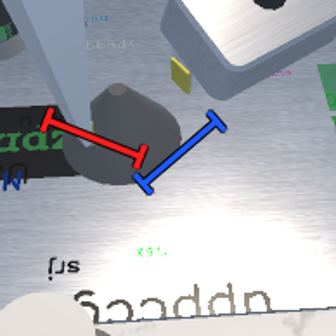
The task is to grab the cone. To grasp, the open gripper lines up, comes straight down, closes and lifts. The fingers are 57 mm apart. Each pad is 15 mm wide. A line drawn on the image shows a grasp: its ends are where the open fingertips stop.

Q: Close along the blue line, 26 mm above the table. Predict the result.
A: The fingers miss it, and close on air.
